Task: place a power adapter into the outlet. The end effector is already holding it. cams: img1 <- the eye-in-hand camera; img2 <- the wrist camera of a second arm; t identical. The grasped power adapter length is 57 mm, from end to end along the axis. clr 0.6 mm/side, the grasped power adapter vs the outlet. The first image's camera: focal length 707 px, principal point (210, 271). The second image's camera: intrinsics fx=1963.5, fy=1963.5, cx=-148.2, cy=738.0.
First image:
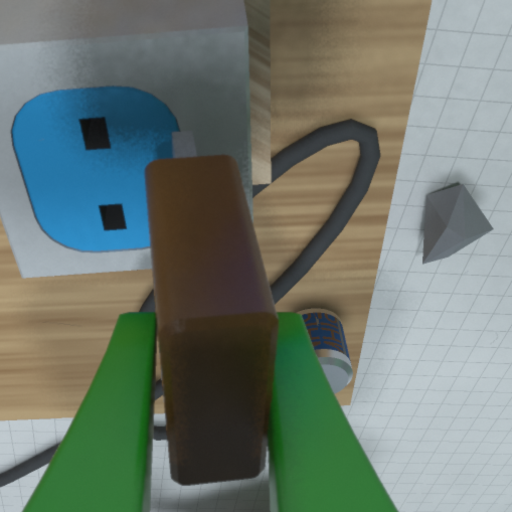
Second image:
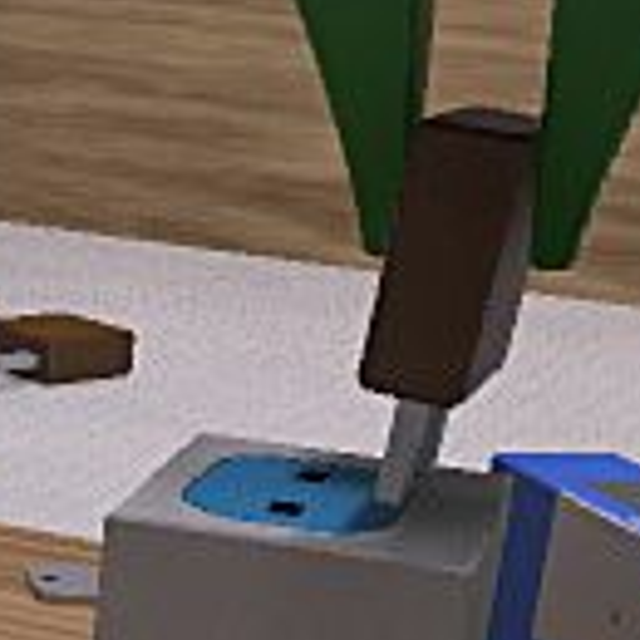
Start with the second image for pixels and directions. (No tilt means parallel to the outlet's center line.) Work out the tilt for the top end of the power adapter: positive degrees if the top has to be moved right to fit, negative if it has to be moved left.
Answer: -5°

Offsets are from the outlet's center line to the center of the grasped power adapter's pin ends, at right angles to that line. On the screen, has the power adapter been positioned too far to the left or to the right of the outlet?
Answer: It has been positioned too far to the right.

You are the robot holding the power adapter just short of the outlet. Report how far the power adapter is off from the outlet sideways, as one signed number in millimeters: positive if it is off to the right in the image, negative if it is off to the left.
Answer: +16.3 mm

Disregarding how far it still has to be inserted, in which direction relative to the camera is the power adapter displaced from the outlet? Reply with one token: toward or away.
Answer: toward

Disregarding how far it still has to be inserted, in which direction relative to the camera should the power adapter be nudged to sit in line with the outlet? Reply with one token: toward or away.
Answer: away
